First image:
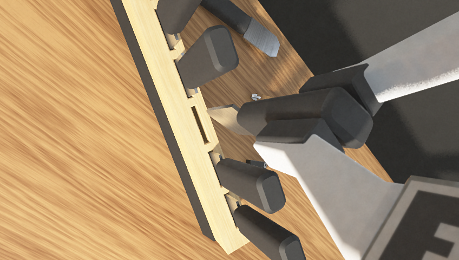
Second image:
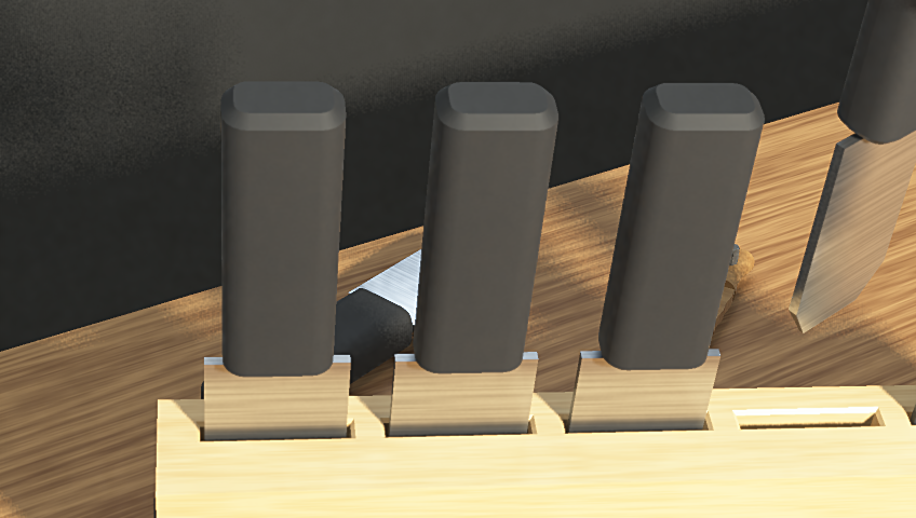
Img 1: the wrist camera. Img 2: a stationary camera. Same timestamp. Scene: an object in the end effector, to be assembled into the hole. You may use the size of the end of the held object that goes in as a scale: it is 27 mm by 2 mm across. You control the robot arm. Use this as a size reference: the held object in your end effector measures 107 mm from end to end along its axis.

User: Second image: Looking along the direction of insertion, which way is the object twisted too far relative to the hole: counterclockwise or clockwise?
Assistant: counterclockwise
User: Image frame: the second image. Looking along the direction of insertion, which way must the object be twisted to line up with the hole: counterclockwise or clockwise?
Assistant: clockwise
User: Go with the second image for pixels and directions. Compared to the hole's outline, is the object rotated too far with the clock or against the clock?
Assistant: against
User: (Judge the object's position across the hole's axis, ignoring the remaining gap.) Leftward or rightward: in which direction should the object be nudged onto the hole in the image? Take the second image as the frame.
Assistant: Rightward
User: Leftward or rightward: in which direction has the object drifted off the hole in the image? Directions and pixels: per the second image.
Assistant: Leftward
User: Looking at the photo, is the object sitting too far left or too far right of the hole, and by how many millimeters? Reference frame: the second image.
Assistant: Too far left, 2 mm
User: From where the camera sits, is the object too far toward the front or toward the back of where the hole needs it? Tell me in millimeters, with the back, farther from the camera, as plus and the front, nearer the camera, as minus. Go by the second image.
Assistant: +6 mm
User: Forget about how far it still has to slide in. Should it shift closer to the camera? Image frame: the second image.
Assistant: Yes
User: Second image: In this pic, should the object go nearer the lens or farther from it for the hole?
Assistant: Nearer
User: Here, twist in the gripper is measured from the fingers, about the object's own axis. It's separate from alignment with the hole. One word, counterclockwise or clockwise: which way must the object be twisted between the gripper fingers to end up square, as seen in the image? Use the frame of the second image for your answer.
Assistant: clockwise
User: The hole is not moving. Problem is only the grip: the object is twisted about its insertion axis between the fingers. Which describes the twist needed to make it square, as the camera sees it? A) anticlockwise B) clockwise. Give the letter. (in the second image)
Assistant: B
